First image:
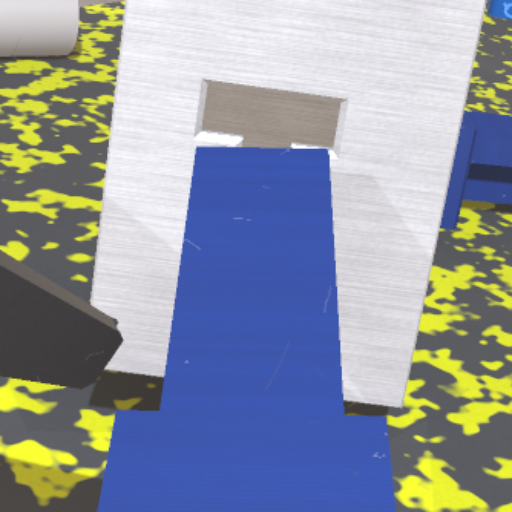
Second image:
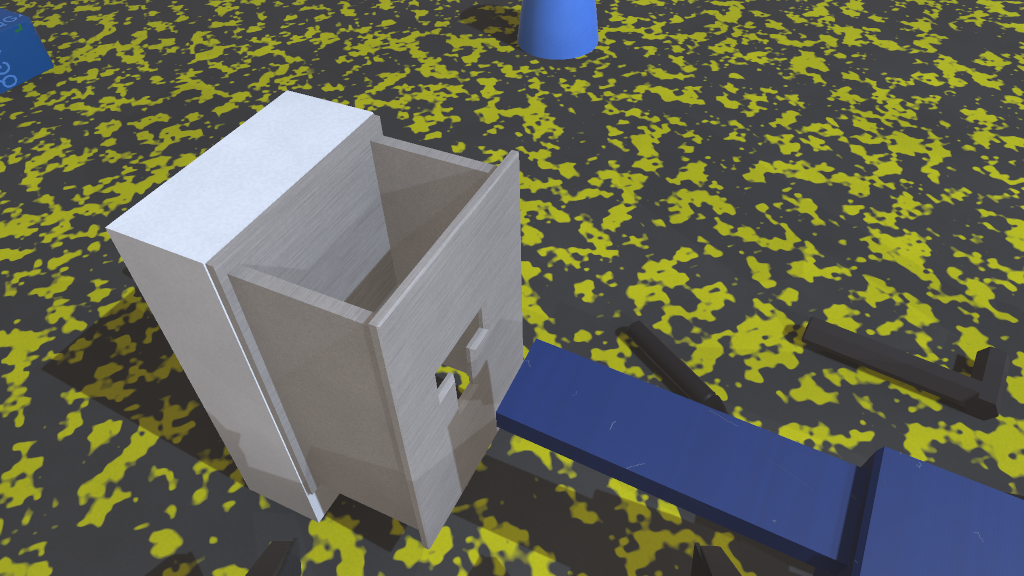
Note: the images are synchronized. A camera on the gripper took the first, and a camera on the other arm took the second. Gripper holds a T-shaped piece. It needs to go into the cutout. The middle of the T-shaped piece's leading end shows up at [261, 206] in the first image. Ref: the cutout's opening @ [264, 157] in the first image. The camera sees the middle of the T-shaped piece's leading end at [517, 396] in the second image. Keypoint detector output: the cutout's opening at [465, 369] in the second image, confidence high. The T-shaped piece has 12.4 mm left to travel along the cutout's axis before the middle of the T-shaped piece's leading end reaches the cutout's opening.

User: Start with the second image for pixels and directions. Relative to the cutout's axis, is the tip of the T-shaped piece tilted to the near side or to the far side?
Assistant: near side
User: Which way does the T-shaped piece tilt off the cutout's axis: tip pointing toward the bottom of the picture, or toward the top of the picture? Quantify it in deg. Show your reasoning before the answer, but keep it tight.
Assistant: Tip at [517, 396]
50 mm back along its center line: [743, 492]
If it were straight, that would be at [747, 483]
The difference has a component of 10.5 px toward the bottom of the picture
At about 5.13 px/mm, that's 10.5 / 5.13 = 2.0 mm
Its back end leans asin(2.0 / 50) = 2° that way, so its tip points toward the top of the picture
So: up, 2°
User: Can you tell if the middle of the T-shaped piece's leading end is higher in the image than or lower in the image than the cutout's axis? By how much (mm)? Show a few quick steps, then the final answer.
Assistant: Tip at [517, 396], cutout at [465, 369]
Gap along the axis ≈ 12.4 mm
Pushed straight in, it lands at [466, 377]
Its miss has a component of 7.4 px toward the bottom of the picture
Scale that way ≈ 4.55 px/mm
Offset = 7.4 / 4.55 = 1.6 mm
So: lower, 1.6 mm
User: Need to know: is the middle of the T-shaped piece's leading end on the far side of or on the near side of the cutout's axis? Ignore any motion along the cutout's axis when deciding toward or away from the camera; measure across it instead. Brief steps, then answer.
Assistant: The second image: tip at [517, 396], cutout at [465, 369]
The first image: tip at [261, 206], cutout at [264, 157]
Let g be the gap along the axis, d the offset away from the second image's camera, and s the offset downward in the second image
s ≈ 1.6 mm
In the second image it looks 12.5 mm out along the axis: 0.94 g + 0.34 d = 12.5
In the first image it looks 7.3 mm out along the axis: 0.37 g + 0.83 d + 0.41 s = 7.3
Solving: g = 12.4 mm, d = 2.5 mm
So: far side
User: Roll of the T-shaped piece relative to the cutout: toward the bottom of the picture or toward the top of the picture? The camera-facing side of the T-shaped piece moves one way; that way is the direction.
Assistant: down
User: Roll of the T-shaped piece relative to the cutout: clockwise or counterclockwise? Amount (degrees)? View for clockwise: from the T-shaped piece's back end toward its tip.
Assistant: counterclockwise, 7°
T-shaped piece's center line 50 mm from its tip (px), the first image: [253, 407]
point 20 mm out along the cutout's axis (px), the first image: [264, 209]
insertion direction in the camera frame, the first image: [0.00, -0.35, 0.94]
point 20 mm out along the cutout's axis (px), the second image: [549, 400]
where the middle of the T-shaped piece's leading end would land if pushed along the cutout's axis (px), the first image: [261, 174]
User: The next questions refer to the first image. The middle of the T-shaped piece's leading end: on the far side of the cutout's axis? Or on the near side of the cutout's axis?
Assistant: far side
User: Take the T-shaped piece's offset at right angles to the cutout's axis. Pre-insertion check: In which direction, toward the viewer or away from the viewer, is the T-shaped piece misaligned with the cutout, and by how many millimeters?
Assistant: Away from the viewer, 2.9 mm
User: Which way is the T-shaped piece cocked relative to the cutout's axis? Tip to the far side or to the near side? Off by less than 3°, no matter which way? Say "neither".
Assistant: near side
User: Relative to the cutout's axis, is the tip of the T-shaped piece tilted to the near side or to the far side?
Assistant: near side
